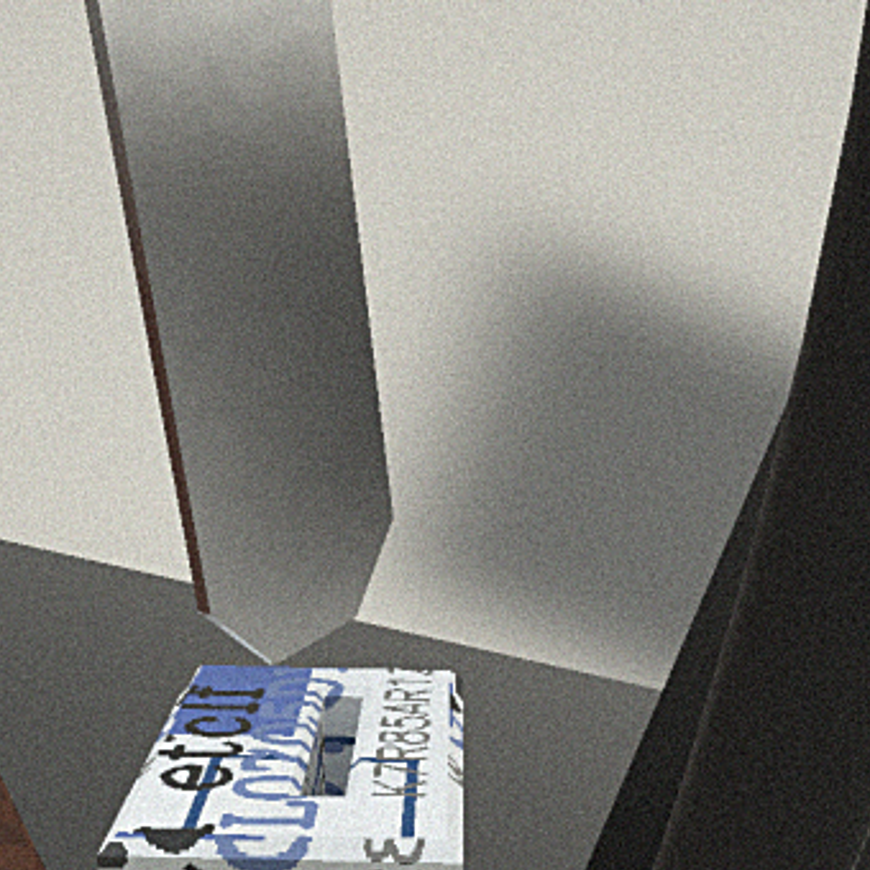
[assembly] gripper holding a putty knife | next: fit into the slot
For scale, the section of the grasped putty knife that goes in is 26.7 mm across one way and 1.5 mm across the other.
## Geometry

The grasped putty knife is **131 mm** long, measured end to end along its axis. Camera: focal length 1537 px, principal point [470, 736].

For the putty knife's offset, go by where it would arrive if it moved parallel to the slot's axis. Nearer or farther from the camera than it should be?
nearer

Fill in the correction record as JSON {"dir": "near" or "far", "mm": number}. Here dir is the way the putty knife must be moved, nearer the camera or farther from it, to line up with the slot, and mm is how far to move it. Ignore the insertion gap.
{"dir": "far", "mm": 3.7}

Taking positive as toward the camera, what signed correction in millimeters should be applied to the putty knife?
-3.7 mm

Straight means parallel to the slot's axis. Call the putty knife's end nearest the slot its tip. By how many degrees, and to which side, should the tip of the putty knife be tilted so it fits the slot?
7° to the left

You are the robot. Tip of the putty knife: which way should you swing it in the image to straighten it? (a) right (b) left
b

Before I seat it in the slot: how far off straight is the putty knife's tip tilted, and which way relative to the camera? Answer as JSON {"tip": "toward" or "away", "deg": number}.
{"tip": "away", "deg": 5}

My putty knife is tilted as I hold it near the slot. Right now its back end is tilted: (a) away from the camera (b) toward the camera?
b

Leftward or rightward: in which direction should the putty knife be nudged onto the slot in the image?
Rightward

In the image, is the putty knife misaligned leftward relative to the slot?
Yes

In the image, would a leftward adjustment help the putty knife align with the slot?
No

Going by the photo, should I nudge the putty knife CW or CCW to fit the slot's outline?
Nudge it 35° CCW.

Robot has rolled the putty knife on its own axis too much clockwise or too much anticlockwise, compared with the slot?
clockwise
